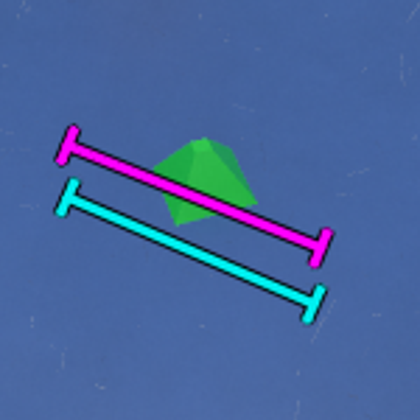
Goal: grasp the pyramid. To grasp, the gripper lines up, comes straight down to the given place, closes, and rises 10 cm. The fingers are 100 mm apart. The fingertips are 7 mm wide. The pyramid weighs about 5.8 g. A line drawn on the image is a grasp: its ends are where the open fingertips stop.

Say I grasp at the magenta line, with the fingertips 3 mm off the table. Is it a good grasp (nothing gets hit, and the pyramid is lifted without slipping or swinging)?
No
